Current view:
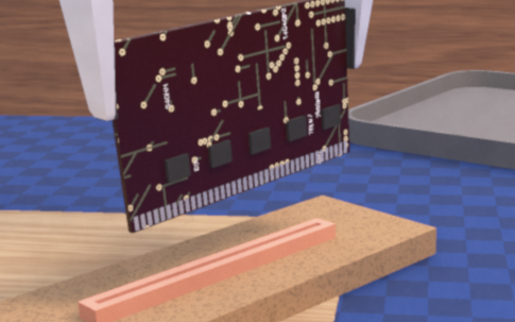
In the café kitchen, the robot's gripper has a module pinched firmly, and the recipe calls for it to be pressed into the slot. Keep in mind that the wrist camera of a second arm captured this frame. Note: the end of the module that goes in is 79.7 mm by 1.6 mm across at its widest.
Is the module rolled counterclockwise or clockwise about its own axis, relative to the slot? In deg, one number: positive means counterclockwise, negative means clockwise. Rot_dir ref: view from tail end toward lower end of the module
0
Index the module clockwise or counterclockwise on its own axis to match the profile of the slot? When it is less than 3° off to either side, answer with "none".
none
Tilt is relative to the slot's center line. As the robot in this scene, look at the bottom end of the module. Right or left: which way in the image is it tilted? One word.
right
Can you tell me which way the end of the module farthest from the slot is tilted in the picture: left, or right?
Left
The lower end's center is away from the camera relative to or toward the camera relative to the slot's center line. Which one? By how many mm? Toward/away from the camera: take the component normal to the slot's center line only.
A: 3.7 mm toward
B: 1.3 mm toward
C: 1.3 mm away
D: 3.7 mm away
D
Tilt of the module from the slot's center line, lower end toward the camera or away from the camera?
away
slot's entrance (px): (218, 259)
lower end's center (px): (249, 188)
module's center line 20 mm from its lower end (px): (243, 116)
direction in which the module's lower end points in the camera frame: [0.05, 0.89, 0.45]
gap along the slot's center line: 18.7 mm
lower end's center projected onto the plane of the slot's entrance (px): (252, 252)
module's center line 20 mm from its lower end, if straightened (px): (246, 116)
